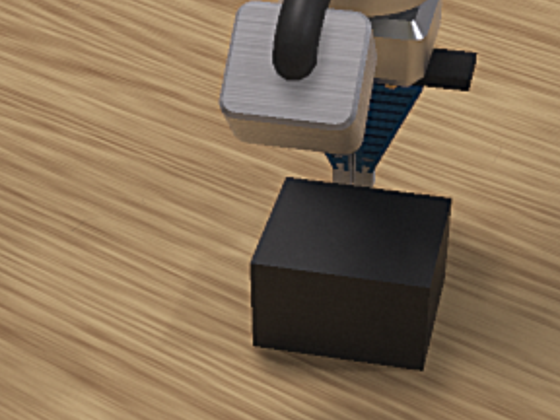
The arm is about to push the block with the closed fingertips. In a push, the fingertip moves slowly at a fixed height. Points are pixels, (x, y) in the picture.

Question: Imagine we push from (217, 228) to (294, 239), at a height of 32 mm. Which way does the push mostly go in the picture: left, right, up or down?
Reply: right

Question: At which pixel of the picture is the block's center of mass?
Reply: (353, 271)

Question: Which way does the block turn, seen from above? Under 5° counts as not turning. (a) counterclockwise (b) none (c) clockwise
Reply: b
